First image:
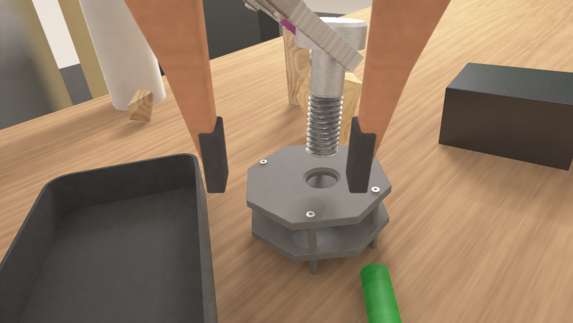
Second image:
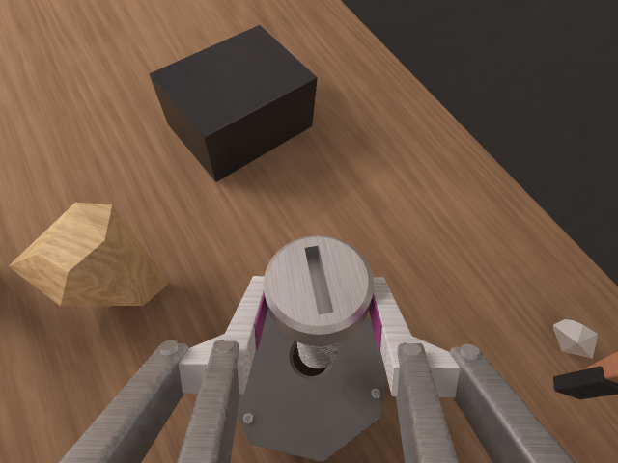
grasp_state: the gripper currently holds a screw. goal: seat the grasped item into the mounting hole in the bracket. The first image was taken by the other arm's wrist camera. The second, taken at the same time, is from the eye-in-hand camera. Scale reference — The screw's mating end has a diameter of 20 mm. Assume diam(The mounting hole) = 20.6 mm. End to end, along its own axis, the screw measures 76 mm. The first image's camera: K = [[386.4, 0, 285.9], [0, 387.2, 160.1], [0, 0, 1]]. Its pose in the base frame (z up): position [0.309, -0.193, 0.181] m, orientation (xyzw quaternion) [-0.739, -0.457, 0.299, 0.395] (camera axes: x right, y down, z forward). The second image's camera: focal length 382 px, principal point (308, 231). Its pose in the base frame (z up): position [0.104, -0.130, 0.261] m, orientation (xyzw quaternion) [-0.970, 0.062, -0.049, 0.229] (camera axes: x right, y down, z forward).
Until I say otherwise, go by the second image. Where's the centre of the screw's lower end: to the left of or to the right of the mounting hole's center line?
Right
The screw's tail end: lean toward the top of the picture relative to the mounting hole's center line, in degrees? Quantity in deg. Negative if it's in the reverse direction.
8.2
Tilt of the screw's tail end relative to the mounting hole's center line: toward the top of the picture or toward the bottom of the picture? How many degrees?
Up, 8.2°
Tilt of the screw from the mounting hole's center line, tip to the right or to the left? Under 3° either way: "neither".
Right
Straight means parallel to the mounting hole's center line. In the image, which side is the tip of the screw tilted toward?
Right
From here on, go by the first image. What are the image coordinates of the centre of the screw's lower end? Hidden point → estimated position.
(321, 152)
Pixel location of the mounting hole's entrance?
(321, 177)
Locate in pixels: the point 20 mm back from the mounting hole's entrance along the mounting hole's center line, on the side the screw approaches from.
(320, 150)
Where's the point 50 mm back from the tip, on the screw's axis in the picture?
(328, 69)
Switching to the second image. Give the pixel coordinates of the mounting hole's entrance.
(311, 355)
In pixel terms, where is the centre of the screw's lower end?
(317, 349)
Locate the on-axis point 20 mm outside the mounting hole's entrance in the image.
(314, 349)
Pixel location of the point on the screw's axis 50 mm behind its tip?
(318, 309)
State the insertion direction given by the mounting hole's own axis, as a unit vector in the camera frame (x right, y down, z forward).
[-0.07, 0.45, 0.89]
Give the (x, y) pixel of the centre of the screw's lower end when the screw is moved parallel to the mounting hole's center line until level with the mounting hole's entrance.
(314, 355)
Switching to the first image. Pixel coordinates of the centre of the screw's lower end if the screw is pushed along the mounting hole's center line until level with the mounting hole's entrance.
(322, 178)
